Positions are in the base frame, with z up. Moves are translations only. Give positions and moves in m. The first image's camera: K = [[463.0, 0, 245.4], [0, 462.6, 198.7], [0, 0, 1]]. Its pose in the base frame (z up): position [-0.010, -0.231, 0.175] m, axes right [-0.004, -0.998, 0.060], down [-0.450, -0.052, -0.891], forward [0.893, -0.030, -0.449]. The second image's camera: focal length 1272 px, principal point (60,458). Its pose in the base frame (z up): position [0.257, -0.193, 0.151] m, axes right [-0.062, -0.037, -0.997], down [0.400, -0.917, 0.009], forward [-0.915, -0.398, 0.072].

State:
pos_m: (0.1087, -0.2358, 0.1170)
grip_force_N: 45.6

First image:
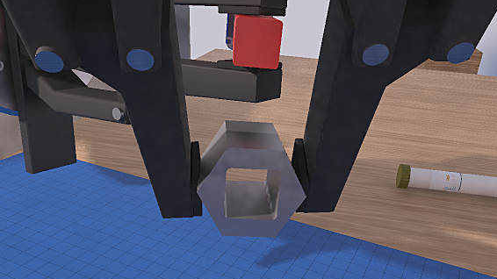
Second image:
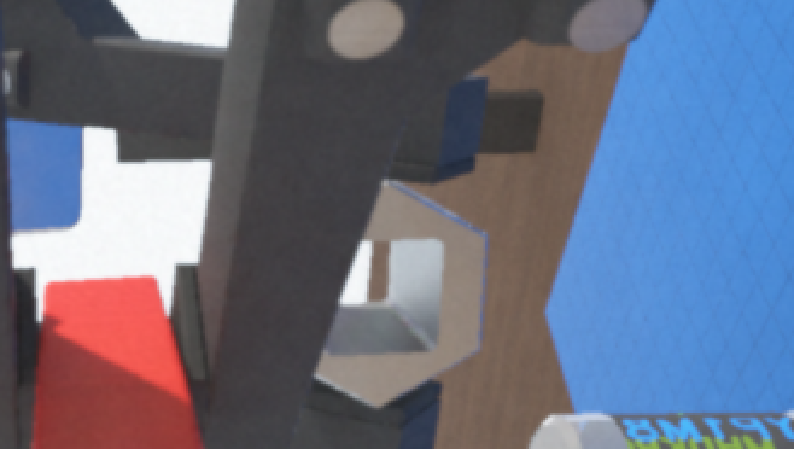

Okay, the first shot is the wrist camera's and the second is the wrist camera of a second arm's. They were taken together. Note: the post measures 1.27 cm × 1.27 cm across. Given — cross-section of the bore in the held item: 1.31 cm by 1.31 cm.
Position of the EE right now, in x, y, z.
(0.1087, -0.2358, 0.1170)

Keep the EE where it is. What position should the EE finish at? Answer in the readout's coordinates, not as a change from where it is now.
(0.1087, -0.2358, 0.1170)
